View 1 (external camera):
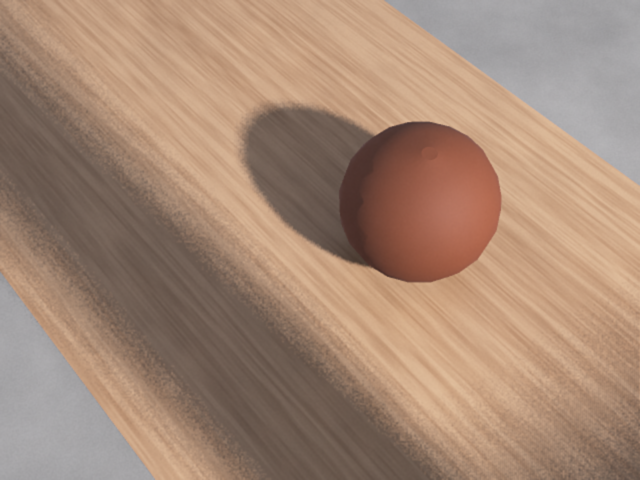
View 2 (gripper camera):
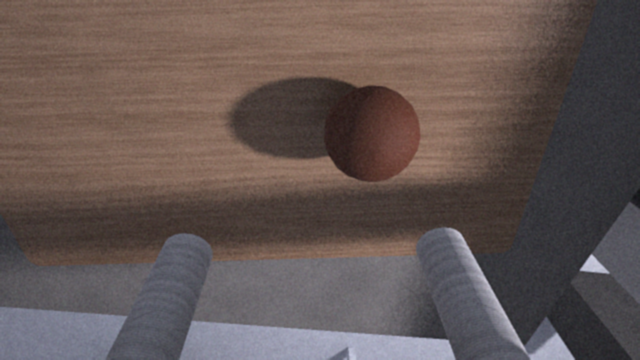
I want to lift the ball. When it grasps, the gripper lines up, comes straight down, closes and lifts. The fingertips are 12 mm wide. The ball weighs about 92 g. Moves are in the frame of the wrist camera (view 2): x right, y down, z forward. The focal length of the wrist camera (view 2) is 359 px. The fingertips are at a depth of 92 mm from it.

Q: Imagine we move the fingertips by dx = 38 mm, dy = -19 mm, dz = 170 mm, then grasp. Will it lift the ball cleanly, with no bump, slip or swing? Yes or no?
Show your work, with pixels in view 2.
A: Open fingertips: (334, 178) and (405, 177)
Their height above the table: 40 mm
Way in: clear.
The fingers overlap it by 14 mm from their tips.
They meet a corner or a slope.
That's too steep for friction to hold.
Answer: No
